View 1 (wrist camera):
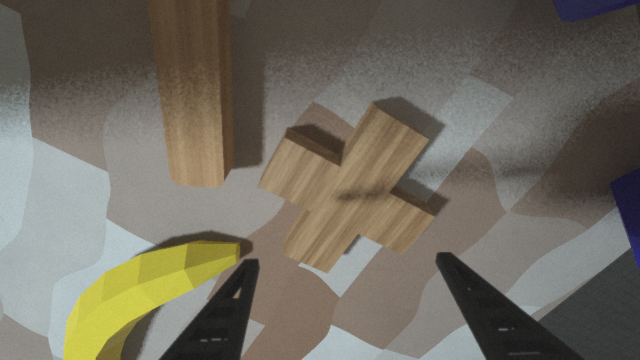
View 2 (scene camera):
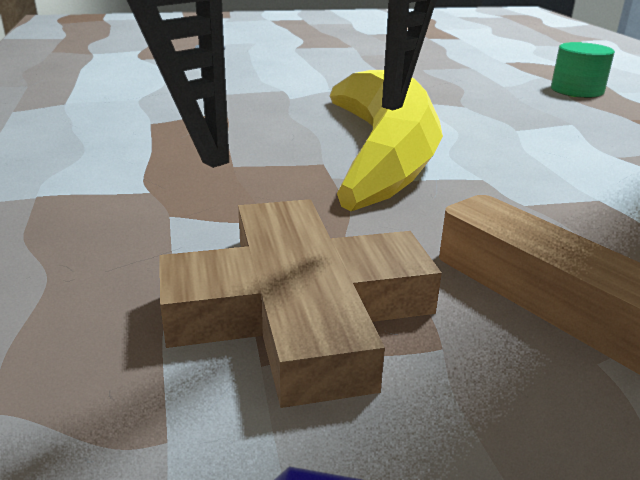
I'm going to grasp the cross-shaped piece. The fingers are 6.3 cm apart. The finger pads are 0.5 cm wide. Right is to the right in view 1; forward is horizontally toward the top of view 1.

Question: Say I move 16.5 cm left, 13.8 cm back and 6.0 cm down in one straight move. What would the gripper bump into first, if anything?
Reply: The banana

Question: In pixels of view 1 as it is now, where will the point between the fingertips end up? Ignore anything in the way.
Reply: [102, 356]

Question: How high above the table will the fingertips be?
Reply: -0.3 cm

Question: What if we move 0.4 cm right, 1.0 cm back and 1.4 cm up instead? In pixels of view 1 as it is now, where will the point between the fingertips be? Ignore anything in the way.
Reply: [363, 313]

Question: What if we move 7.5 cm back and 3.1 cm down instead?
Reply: [336, 328]

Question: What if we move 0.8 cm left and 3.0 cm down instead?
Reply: [322, 214]

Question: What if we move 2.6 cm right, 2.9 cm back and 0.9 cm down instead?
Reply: [404, 297]
